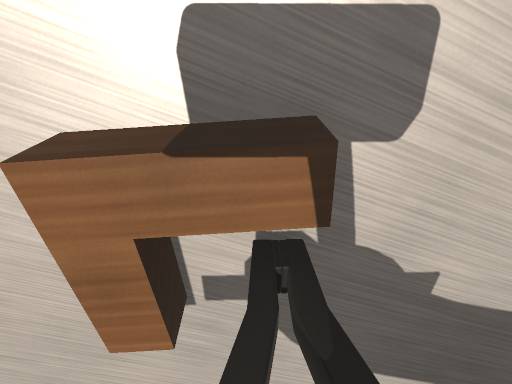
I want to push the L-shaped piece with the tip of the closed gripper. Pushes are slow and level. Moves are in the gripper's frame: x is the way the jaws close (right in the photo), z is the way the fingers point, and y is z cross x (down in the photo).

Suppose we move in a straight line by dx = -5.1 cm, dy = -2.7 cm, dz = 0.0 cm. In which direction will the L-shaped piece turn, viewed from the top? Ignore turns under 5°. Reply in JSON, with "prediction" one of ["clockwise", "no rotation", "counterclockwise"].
{"prediction": "no rotation"}

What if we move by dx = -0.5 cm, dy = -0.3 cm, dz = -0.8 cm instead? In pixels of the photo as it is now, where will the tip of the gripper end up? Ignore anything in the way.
[265, 261]

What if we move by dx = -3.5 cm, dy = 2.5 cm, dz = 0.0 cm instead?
[194, 296]
